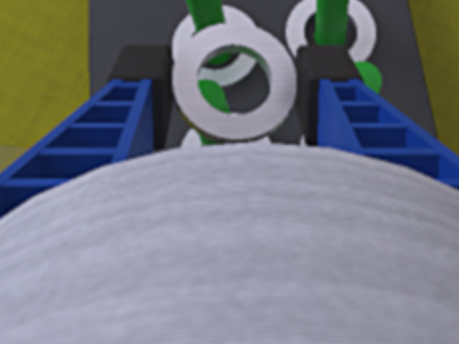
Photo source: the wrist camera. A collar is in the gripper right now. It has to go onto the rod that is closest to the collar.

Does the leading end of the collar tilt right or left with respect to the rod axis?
Left
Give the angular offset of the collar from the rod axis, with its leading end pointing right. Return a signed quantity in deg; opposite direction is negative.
-10
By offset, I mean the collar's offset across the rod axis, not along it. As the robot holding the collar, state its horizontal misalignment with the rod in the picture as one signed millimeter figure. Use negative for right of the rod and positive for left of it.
-6.8 mm
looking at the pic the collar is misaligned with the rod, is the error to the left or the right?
to the right
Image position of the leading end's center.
(233, 86)
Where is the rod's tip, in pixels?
(204, 98)
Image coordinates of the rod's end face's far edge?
(199, 79)
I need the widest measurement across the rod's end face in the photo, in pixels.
41
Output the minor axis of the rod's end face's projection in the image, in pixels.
38
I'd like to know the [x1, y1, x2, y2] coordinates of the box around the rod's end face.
[184, 78, 224, 117]
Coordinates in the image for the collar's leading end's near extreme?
(250, 143)
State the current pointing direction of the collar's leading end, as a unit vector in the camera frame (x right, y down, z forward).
[-0.08, 0.47, 0.88]
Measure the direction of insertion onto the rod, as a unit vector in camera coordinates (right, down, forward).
[0.09, 0.44, 0.89]
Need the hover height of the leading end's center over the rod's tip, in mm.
3.6
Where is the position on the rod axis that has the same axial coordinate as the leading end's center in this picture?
(202, 92)
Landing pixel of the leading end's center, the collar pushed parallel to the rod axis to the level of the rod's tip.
(234, 92)
